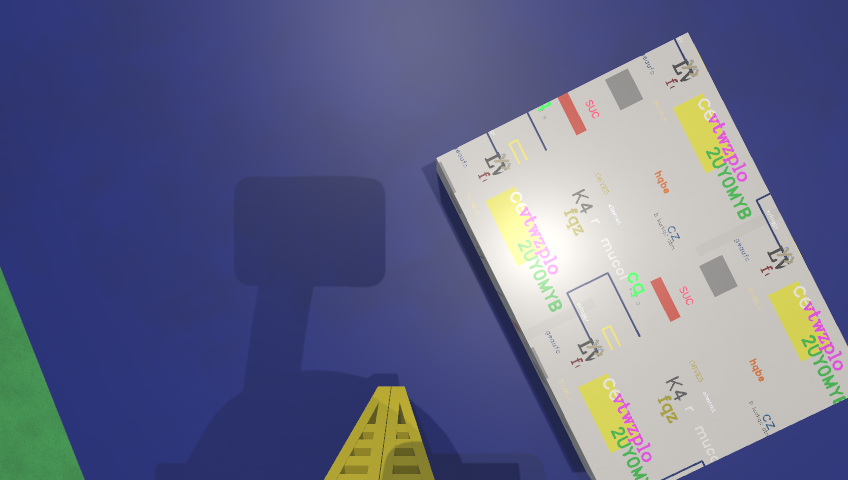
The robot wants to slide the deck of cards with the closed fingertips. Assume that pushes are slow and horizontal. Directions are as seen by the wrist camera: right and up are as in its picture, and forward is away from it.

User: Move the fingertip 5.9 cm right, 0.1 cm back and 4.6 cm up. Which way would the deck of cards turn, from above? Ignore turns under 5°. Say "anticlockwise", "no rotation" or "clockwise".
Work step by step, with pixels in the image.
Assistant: The push goes from (392, 399) to (616, 225).
In the image, it goes mostly right.
The center of mass is at (633, 269).
The push's line passes above the center of mass.
Pushing right, above the center of mass, turns it clockwise.
Answer: clockwise
